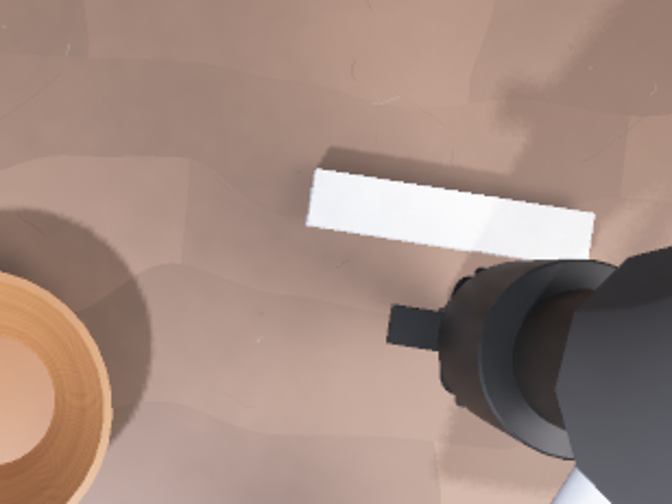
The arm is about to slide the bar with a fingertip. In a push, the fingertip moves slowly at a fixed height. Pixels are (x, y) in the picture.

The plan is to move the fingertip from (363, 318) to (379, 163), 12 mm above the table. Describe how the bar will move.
It slides, and turns clockwise by about 30° (seen from above).
